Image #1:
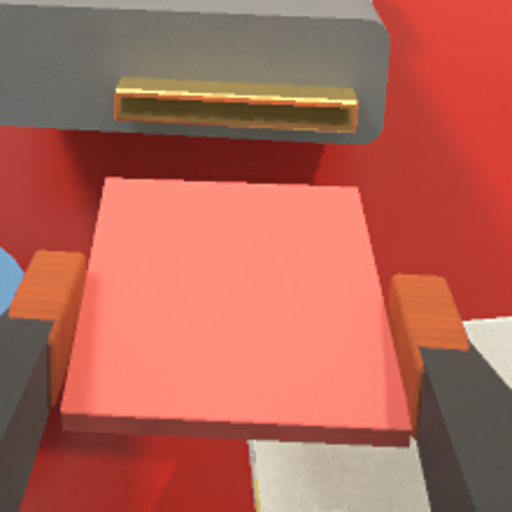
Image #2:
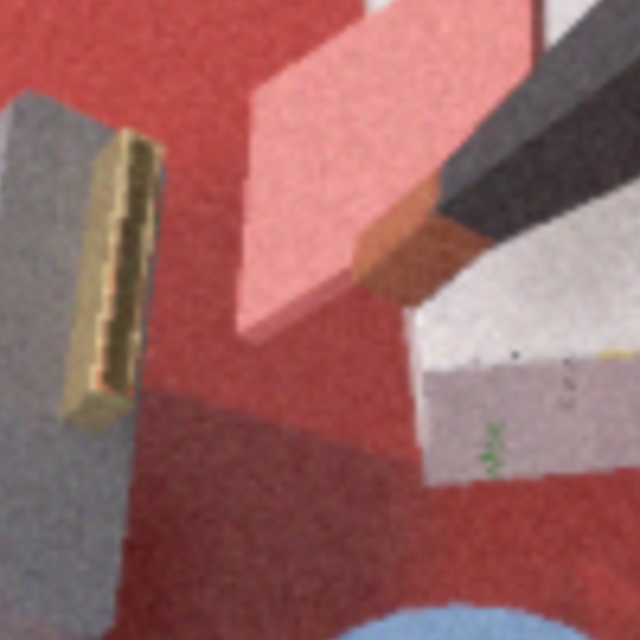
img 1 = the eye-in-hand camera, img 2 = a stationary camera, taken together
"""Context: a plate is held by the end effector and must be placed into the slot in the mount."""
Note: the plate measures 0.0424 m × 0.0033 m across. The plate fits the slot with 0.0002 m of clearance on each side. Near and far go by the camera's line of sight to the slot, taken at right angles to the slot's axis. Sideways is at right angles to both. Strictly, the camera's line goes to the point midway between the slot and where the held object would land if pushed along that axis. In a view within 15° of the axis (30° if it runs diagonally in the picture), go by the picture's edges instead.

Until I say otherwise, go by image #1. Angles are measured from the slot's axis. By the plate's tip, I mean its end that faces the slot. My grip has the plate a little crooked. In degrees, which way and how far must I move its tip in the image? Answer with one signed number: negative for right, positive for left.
-3°

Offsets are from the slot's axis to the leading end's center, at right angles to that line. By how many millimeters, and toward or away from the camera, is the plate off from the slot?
8 mm away from the camera.

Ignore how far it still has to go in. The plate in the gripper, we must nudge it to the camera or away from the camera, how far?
To the camera, 8 mm.

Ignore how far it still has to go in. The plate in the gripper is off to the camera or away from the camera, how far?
Away from the camera, 8 mm.

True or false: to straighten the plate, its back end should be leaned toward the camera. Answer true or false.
true

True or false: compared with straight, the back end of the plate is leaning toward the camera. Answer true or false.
false

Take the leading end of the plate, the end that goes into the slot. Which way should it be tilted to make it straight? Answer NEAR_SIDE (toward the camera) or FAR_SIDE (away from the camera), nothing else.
FAR_SIDE
